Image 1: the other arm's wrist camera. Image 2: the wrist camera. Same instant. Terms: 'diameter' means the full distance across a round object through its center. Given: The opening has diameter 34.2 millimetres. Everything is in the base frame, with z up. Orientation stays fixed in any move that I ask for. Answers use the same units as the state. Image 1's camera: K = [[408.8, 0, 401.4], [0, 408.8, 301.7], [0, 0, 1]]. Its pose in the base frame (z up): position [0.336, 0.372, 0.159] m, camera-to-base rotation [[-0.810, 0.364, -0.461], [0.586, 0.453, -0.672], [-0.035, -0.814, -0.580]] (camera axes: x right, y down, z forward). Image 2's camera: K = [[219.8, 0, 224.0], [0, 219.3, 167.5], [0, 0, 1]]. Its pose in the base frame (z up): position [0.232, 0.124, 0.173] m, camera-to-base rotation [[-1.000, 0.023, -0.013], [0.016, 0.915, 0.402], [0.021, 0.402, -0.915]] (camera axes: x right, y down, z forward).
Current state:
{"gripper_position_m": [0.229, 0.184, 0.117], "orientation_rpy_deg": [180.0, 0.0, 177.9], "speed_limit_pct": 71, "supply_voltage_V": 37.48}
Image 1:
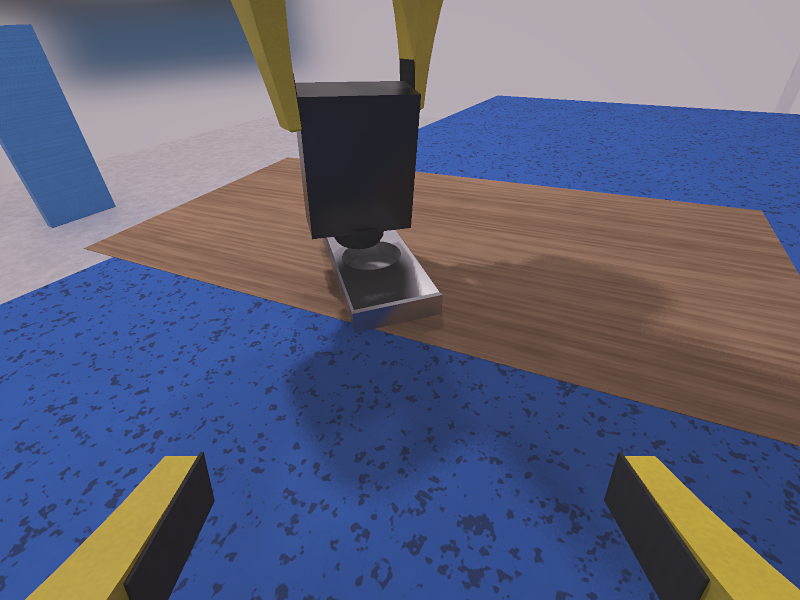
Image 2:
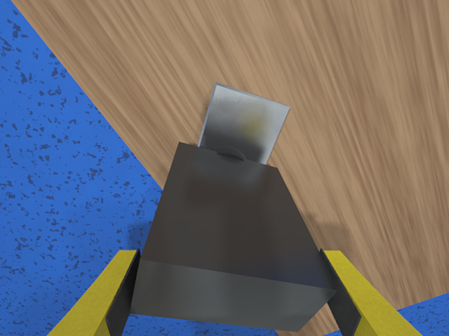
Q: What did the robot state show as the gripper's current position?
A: [0.229, 0.184, 0.117]
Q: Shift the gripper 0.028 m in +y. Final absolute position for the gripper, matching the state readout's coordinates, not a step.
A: [0.229, 0.212, 0.117]
